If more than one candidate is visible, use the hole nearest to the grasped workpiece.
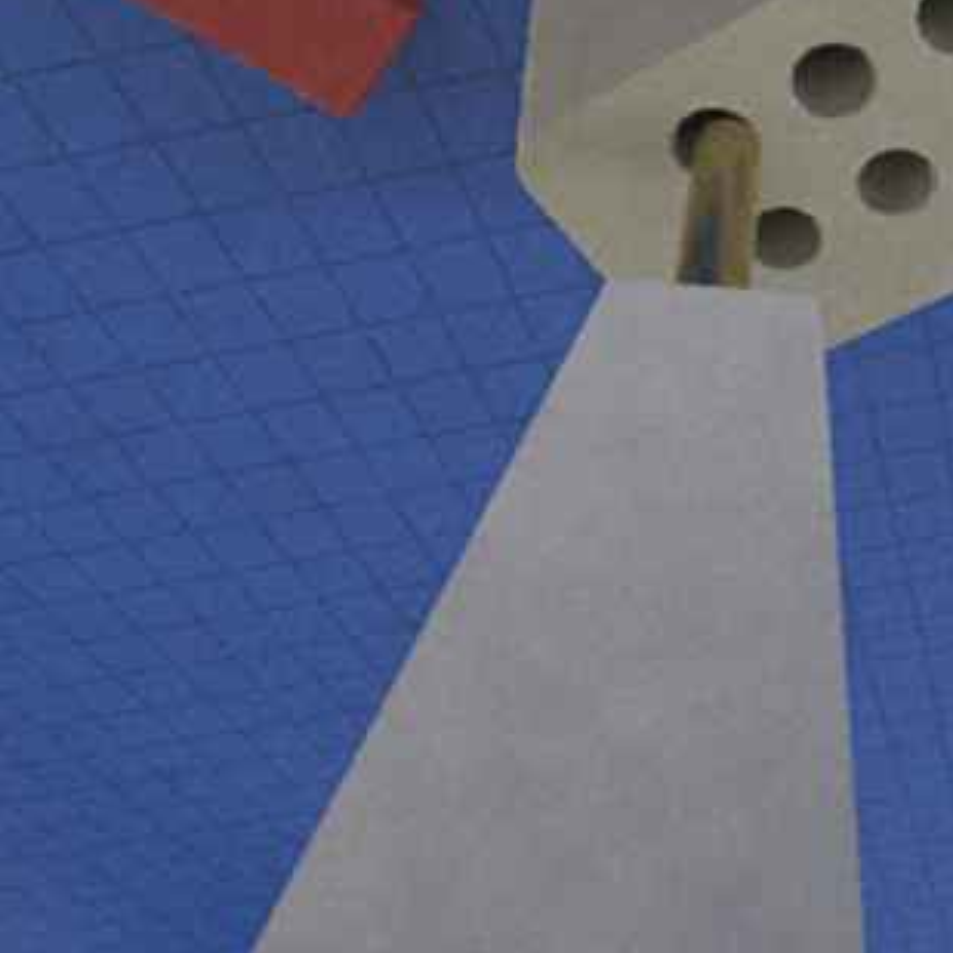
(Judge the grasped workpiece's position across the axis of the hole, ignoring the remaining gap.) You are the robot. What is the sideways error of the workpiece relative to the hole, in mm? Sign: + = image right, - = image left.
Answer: +1.5 mm

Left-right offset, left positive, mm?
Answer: -1.5 mm

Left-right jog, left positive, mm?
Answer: 1.5 mm

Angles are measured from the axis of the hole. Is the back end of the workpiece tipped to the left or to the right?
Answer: left
